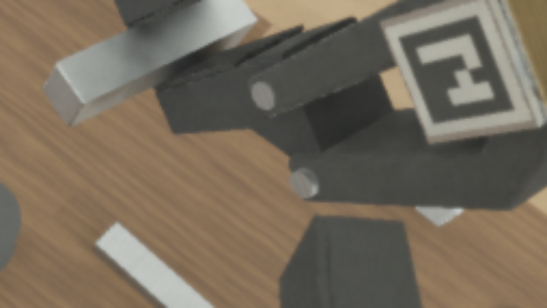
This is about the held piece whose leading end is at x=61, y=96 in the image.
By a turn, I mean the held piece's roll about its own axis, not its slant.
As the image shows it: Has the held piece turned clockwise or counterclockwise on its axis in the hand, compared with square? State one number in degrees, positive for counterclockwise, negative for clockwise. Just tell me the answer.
22

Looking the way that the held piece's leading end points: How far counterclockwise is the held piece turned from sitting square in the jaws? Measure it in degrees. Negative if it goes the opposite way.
-22
